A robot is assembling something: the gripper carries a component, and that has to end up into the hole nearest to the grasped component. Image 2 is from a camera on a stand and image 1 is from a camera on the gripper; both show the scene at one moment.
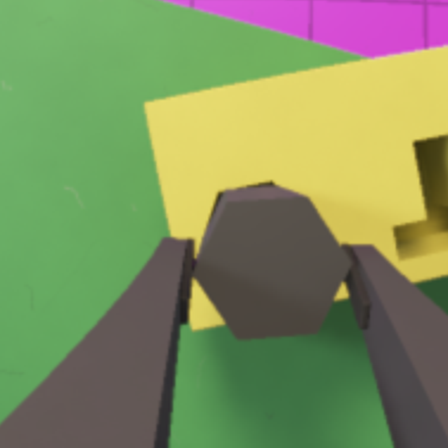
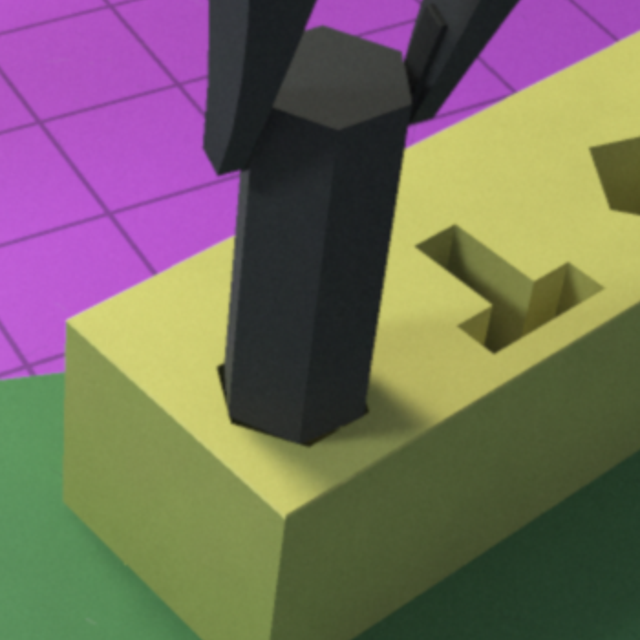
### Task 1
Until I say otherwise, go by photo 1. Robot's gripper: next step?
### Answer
Roll the component 8 degrees counterclockwise, as seen from its back end. Then guide it straight in.

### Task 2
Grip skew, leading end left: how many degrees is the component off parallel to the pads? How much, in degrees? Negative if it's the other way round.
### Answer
0
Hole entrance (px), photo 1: (254,233)
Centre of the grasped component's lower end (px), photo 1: (255,233)
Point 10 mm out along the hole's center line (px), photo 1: (256,236)
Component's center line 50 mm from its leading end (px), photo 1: (264,251)
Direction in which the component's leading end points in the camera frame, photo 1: [-0.08, -0.06, 0.99]
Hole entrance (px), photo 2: (292,389)
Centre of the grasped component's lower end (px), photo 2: (293,388)
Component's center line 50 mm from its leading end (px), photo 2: (314,206)
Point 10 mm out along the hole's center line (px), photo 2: (296,355)
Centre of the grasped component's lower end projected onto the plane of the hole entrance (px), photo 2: (292,389)
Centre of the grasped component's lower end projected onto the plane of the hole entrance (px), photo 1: (255,233)

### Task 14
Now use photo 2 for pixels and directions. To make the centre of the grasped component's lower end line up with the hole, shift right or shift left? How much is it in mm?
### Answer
0 mm
